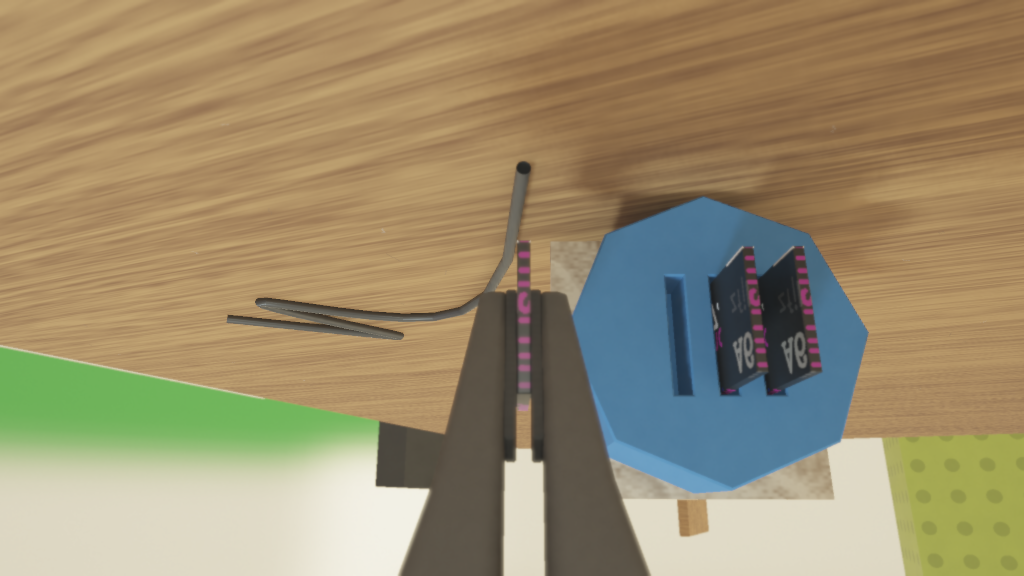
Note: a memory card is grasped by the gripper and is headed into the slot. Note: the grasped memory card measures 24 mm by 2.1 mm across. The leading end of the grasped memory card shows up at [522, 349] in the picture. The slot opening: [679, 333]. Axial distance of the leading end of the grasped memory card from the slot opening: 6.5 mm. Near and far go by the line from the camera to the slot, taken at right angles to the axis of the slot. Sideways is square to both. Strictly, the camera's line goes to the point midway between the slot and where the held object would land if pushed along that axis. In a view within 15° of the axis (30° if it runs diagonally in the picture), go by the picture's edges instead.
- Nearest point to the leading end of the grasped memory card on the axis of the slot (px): [686, 325]
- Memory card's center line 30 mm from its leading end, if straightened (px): [522, 306]
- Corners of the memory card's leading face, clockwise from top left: [517, 291], [527, 291], [527, 410], [516, 410]
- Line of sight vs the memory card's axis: 9.6°
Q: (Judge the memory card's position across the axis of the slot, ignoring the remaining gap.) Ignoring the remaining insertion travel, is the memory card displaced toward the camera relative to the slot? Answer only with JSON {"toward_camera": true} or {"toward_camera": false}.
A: {"toward_camera": true}
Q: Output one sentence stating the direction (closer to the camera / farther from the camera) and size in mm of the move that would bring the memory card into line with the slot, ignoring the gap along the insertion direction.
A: Move it 19.7 mm farther from the camera.
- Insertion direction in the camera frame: [0.01, 0.32, 0.95]
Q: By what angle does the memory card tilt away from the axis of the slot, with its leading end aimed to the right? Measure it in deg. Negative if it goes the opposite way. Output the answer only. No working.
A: -2.0
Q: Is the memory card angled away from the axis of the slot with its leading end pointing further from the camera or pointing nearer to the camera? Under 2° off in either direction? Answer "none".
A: Further
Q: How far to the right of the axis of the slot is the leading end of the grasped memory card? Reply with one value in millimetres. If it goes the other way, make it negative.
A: -27.0
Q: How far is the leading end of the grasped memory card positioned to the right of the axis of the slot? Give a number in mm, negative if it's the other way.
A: -27.0
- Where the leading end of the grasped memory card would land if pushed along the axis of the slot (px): [522, 356]
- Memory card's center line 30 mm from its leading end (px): [523, 317]
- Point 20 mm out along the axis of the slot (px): [704, 305]
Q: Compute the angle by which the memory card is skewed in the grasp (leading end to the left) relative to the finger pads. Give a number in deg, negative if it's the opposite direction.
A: 0.6
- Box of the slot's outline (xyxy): [665, 275, 693, 394]
